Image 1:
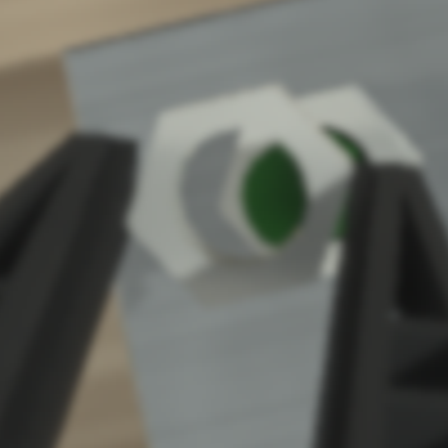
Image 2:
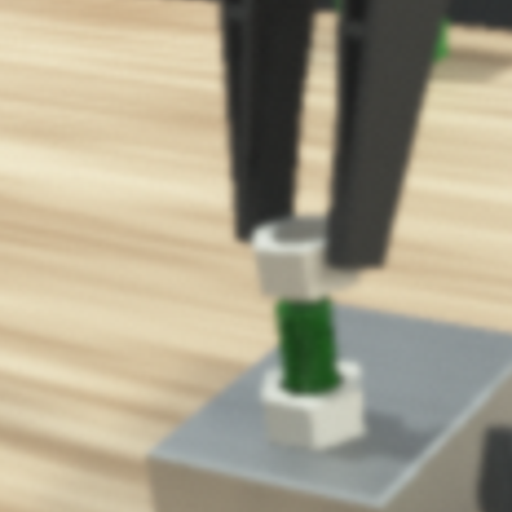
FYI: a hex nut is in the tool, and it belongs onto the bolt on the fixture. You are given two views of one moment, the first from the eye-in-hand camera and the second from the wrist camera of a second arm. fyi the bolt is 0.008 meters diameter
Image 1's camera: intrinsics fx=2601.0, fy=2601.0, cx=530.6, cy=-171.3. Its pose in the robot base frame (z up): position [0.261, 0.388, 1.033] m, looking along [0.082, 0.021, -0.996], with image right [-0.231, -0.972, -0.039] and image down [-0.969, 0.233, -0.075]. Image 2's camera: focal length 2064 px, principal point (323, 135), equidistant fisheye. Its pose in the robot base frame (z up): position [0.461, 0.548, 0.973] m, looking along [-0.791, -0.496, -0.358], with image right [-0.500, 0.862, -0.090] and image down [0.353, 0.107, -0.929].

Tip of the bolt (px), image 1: (295, 196)
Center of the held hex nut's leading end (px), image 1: (246, 190)
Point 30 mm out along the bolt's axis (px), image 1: (227, 230)
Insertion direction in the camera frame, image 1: [0.04, 0.07, 1.00]
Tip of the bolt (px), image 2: (302, 302)
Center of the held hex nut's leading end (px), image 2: (311, 280)
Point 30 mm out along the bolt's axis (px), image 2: (280, 89)
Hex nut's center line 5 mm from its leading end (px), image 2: (305, 245)
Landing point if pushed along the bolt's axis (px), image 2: (314, 309)
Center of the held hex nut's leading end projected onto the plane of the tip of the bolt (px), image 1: (255, 186)

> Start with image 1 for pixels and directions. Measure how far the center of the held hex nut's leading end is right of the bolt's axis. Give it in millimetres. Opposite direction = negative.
-3

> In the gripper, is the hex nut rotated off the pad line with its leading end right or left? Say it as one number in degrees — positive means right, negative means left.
0

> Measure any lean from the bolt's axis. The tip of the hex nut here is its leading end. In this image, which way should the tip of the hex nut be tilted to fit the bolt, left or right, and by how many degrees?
Right, 5 degrees

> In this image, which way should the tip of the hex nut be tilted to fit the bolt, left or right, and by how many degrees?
Right, 5 degrees

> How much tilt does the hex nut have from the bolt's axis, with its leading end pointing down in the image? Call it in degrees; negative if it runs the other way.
0

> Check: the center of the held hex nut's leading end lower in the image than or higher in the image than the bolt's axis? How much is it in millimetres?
1 mm higher

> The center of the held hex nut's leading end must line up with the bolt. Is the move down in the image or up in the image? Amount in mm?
1 mm down
